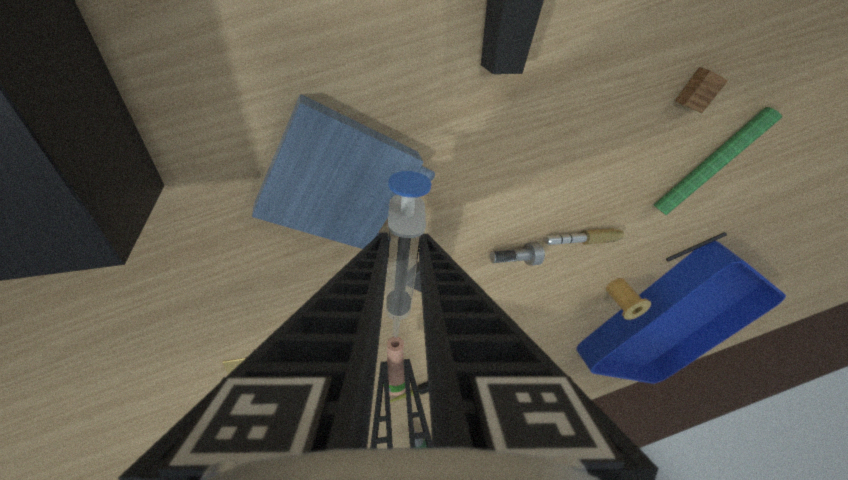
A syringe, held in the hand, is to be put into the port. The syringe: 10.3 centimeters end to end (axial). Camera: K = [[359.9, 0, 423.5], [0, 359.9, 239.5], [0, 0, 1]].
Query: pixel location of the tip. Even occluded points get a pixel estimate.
x=395, y=335
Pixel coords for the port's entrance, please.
x=395, y=343
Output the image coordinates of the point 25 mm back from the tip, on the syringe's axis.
x=398, y=308
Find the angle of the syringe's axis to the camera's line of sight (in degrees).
34
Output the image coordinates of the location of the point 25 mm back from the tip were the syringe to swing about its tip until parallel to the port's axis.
x=395, y=308
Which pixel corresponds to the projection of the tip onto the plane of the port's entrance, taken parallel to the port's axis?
x=395, y=337
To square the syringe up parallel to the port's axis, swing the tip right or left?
Right
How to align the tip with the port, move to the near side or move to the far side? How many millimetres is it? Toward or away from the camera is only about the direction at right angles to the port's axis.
3.8 mm to the near side
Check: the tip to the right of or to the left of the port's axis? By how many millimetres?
0.1 mm right
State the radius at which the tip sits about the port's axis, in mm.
3.8
